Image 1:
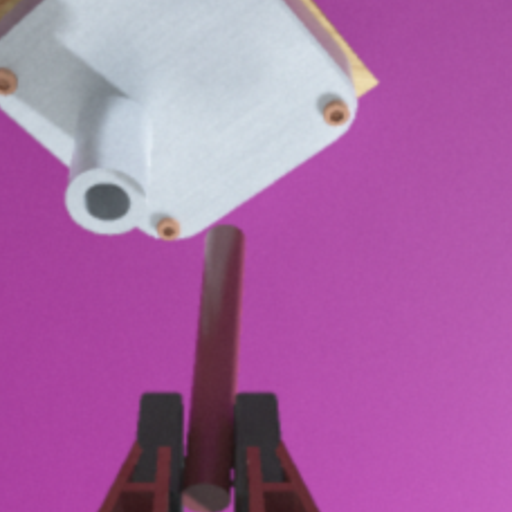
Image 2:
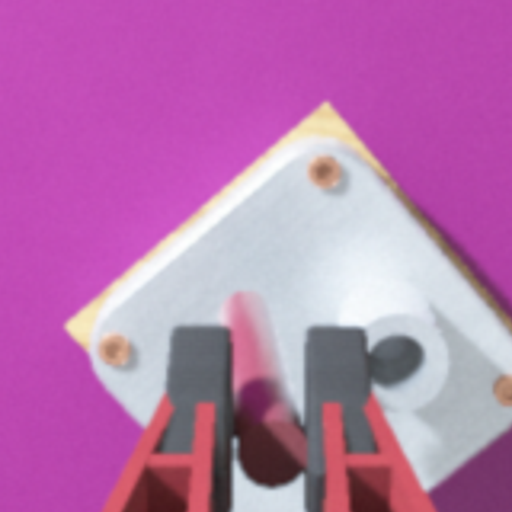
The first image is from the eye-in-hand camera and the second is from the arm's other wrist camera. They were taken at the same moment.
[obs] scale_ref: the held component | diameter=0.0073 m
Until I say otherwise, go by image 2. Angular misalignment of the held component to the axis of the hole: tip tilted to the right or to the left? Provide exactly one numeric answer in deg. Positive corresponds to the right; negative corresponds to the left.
-3

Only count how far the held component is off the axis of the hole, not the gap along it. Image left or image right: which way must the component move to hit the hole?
Image right

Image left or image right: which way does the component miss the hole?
Image left

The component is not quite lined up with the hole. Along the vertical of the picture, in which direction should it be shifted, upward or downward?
Downward

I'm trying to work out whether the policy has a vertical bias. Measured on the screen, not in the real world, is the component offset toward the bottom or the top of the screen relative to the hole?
Top

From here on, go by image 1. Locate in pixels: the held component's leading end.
(226, 240)

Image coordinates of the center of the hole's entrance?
(106, 202)

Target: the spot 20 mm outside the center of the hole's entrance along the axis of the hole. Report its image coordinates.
(99, 278)

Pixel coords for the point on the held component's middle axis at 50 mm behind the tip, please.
(209, 457)

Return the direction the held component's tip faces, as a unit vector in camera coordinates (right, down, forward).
[0.06, -0.75, 0.66]

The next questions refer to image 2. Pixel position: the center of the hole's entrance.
(397, 363)

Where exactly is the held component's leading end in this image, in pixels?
(246, 316)

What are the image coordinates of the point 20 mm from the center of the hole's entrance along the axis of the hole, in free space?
(410, 405)

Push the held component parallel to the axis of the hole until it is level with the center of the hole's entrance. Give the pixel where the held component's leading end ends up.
(246, 313)

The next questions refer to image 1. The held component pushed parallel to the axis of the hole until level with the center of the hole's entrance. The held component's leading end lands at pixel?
(225, 234)

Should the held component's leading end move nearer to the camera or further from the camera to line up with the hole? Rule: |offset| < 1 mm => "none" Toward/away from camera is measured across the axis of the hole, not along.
Nearer
